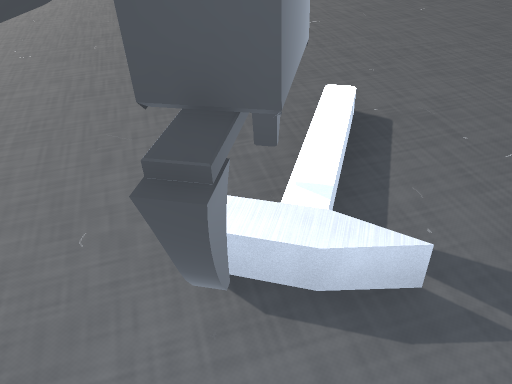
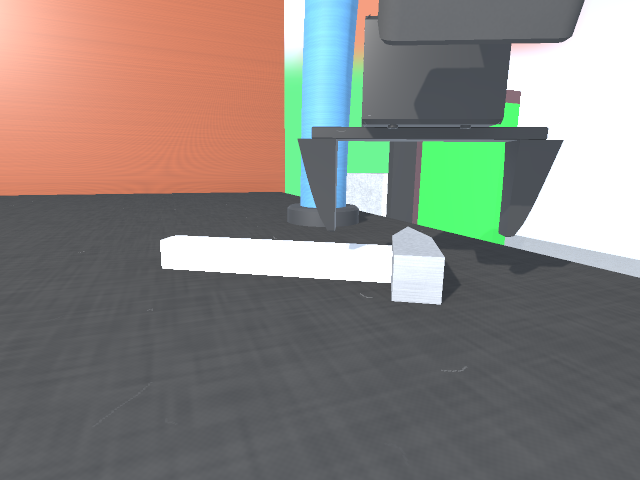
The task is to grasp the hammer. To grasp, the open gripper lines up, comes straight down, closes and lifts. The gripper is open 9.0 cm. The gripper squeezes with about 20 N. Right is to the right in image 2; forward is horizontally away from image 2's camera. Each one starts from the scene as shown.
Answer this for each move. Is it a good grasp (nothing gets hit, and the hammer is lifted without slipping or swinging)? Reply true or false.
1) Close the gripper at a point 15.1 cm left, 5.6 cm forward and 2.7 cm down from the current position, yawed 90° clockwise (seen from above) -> false
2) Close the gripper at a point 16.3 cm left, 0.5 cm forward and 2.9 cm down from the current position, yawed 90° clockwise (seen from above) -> false
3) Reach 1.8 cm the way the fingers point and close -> true
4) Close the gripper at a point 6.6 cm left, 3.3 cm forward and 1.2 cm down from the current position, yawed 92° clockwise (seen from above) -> false
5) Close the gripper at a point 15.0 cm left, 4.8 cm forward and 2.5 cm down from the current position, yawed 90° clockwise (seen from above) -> false
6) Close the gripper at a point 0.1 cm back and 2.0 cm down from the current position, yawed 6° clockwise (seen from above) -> true
